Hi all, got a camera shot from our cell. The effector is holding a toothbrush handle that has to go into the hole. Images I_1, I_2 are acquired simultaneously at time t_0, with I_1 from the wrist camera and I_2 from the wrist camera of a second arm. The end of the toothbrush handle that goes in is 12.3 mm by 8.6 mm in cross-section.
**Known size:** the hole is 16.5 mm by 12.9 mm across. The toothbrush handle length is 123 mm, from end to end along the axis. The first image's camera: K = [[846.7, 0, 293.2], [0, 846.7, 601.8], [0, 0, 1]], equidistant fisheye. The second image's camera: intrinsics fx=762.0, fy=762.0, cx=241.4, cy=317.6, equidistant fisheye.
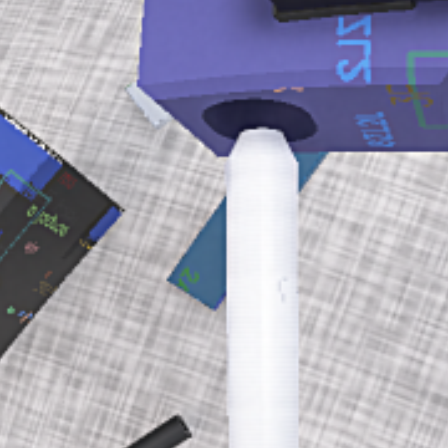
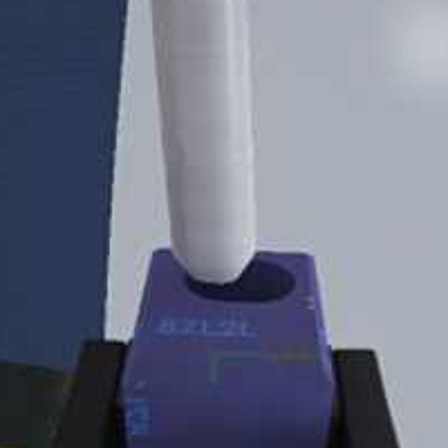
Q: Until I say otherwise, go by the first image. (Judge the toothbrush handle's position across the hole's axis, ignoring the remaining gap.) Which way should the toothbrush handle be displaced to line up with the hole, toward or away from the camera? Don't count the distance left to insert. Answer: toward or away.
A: toward
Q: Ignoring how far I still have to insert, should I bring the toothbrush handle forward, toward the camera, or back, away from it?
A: I should bring it forward.
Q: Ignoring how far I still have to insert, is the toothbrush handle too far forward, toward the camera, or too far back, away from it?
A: It's too far back.
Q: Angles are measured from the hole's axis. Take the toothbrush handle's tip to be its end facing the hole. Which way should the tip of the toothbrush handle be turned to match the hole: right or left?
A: Right
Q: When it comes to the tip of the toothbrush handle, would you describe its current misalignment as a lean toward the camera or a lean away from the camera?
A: Toward
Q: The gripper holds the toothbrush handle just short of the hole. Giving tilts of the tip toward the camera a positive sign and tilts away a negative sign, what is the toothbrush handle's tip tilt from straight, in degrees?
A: +3.9°
